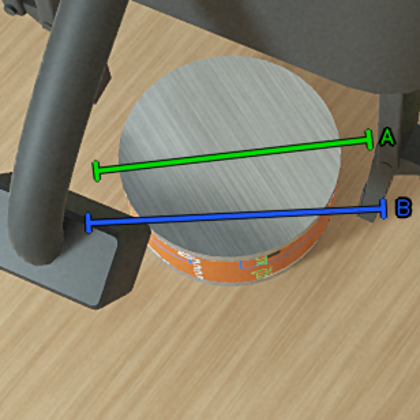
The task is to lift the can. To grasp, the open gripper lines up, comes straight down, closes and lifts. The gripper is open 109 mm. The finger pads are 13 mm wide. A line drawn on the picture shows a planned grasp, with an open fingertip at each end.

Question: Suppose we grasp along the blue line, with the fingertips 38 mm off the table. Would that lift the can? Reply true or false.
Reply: false
